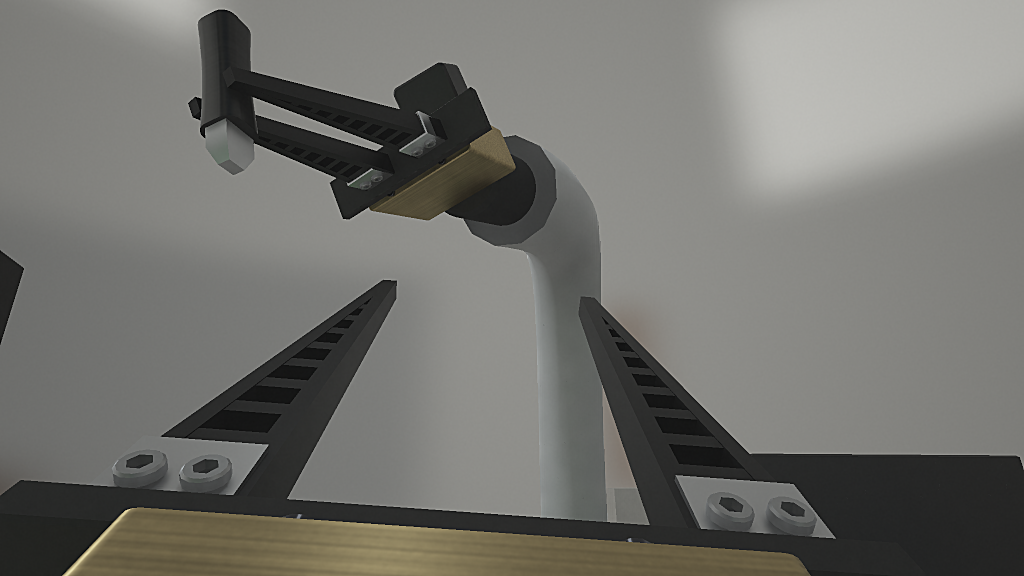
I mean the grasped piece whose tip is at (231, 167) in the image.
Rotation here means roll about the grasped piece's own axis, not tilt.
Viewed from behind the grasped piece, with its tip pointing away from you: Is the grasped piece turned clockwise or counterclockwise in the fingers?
counterclockwise
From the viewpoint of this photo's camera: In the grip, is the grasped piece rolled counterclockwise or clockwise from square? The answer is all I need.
clockwise
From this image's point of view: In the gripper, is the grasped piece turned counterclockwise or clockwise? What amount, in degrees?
clockwise, 13°
